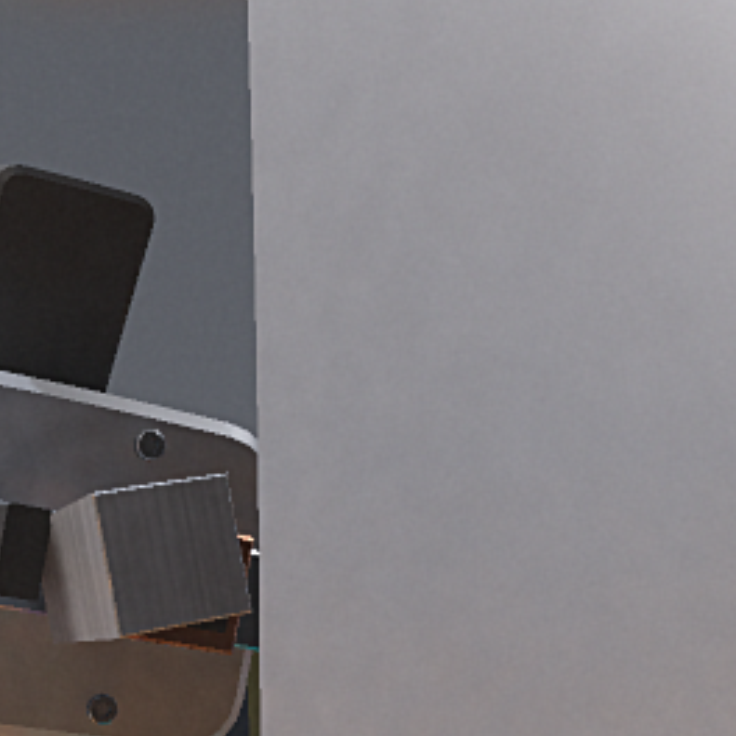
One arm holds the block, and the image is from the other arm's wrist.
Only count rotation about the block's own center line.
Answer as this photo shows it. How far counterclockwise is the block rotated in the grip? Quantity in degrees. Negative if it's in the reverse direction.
20
